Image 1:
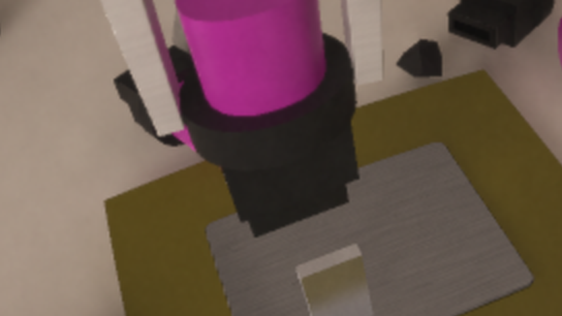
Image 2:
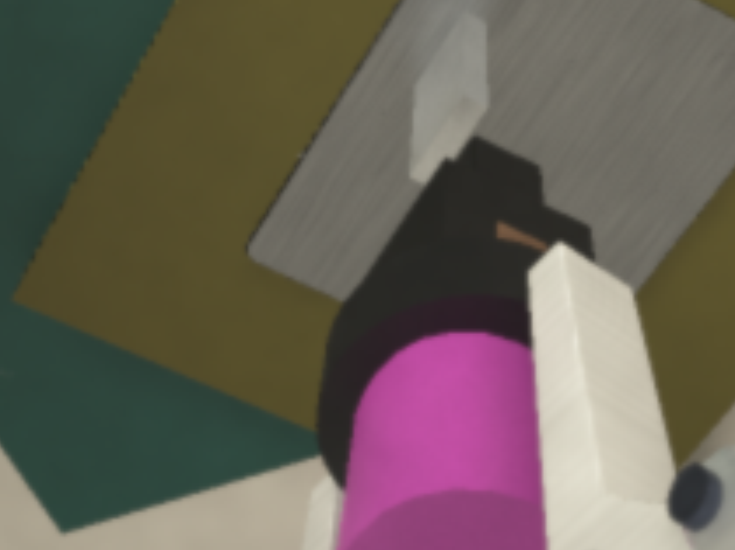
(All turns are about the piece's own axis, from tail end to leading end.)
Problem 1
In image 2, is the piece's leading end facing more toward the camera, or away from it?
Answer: away
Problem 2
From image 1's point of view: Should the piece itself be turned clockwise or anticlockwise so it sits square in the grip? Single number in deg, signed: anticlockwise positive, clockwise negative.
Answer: -8.2
